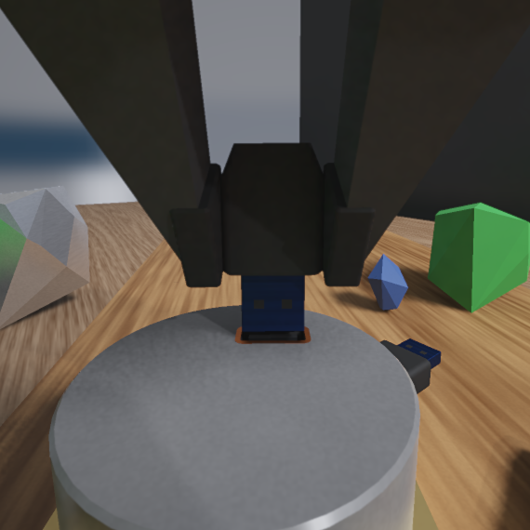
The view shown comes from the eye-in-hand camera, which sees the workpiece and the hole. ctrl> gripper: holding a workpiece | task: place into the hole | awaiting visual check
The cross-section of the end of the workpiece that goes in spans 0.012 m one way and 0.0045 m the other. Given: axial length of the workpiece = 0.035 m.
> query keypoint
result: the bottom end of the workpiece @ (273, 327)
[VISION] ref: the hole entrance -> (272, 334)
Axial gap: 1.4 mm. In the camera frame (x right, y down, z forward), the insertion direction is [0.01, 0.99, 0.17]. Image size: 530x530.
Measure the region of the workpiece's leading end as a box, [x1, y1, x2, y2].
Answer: [241, 321, 304, 332]
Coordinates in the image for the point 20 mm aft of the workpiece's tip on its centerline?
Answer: (272, 227)
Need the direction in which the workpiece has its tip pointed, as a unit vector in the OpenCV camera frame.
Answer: [0.01, 0.99, 0.17]
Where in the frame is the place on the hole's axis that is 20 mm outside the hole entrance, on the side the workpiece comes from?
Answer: (272, 235)
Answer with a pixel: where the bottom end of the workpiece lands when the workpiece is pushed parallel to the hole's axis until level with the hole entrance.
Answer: (273, 333)
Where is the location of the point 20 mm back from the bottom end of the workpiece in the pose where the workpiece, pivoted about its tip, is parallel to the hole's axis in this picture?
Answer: (272, 227)
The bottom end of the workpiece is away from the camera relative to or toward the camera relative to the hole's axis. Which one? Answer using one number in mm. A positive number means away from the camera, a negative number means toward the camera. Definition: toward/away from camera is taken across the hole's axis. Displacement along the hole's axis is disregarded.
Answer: 0.3
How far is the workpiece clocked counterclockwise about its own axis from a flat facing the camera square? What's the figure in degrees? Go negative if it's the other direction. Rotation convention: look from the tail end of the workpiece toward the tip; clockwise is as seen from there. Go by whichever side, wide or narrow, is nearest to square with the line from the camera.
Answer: 0
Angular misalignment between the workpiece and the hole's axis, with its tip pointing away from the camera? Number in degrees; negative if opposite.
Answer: 0
